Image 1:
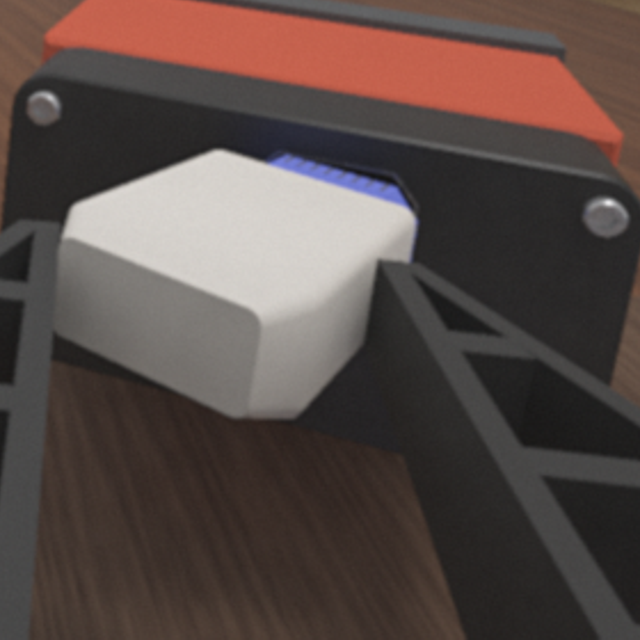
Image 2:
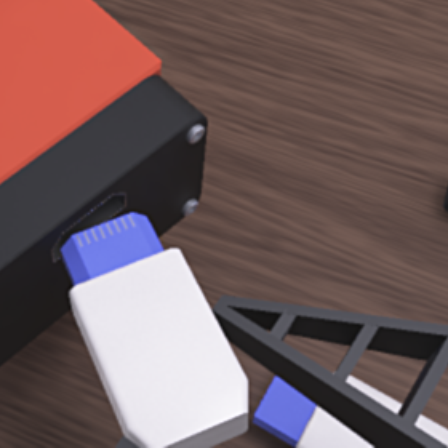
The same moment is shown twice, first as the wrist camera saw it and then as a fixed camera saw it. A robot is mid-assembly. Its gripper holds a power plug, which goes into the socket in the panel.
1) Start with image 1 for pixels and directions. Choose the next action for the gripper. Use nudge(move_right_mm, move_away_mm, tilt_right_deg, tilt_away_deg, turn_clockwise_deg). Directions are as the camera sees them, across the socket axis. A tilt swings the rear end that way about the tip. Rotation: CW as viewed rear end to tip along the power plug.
nudge(-0.6, 1.2, 18, 10, 0)
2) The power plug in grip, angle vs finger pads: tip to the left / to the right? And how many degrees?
right, 32°
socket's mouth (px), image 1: (330, 196)
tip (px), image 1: (334, 202)
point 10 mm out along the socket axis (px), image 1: (330, 225)
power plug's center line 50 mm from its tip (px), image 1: (170, 307)
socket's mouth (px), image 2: (89, 223)
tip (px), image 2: (103, 234)
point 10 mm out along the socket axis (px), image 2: (116, 251)
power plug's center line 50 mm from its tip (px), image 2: (191, 421)
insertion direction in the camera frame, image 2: [-0.65, -0.59, 0.47]
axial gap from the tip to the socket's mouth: 5 mm
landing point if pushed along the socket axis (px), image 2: (90, 220)
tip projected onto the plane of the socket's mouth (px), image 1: (334, 188)
